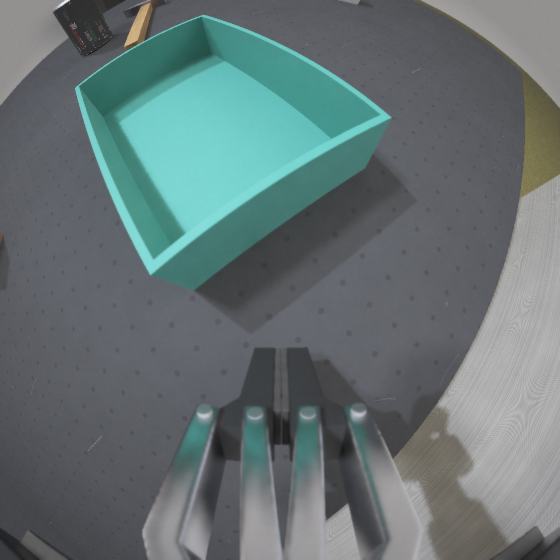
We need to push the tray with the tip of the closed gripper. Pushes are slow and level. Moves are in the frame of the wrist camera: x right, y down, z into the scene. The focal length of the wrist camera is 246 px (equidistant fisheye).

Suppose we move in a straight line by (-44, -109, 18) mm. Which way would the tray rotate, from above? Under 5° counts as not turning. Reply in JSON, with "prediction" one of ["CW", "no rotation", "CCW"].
{"prediction": "no rotation"}

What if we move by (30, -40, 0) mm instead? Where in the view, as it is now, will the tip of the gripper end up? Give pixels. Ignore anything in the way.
(347, 277)
